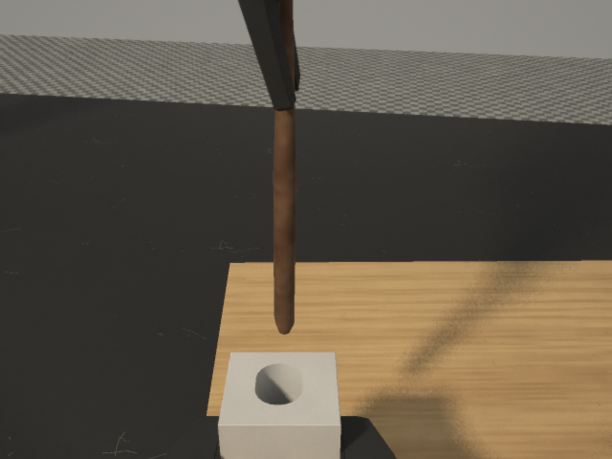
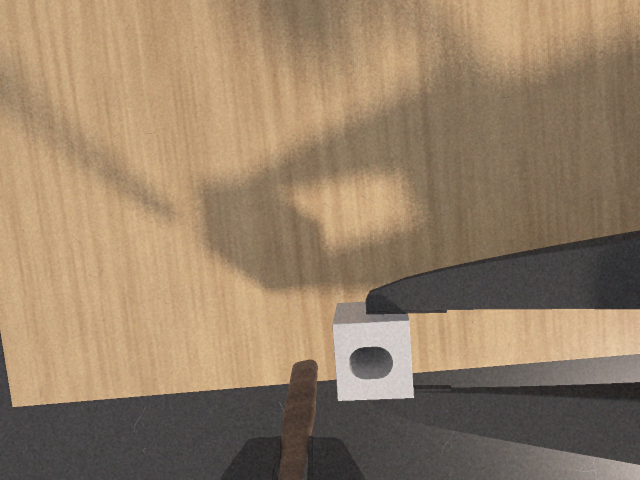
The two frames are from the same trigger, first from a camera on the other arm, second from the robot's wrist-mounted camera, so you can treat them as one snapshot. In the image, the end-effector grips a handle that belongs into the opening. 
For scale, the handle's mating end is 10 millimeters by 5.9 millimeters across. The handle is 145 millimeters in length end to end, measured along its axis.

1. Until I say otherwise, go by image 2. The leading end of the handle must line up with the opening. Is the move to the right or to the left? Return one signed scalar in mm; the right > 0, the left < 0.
25.1

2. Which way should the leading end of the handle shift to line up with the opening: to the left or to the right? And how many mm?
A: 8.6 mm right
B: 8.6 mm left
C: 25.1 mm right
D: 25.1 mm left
C

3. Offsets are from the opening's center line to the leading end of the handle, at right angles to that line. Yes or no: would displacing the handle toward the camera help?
Yes

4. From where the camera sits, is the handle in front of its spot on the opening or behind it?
behind

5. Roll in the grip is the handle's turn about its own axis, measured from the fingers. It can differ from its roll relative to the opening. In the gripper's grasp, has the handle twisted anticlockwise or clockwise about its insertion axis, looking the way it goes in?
Anticlockwise

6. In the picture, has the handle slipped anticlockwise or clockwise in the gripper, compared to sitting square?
anticlockwise

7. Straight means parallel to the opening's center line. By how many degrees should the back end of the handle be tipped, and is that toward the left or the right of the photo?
3°, toward the left.

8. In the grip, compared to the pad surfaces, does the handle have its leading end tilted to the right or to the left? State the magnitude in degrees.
1° right

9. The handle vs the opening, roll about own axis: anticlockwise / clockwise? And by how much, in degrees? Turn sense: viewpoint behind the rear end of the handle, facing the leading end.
9° anticlockwise

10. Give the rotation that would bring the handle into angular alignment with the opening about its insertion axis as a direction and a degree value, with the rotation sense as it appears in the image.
clockwise 9 deg

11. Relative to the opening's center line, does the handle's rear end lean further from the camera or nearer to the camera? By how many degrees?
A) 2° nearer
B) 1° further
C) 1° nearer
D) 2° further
A

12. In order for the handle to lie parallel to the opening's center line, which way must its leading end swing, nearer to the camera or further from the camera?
Nearer
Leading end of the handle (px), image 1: (283, 328)
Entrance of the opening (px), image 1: (279, 383)
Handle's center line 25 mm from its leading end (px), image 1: (284, 261)
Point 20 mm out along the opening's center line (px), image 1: (277, 323)
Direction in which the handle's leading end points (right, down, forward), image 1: [-0.02, 0.86, 0.50]
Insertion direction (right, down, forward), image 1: [0.00, 0.90, 0.44]
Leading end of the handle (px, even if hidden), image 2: (305, 364)
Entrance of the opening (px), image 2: (370, 363)
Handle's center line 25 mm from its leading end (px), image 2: (302, 386)
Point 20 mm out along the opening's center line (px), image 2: (370, 381)
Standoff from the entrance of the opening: 0.3 mm
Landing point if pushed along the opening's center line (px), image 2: (305, 364)
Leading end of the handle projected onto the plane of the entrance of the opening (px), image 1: (284, 329)

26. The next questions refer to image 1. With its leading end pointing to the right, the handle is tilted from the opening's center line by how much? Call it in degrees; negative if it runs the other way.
-1
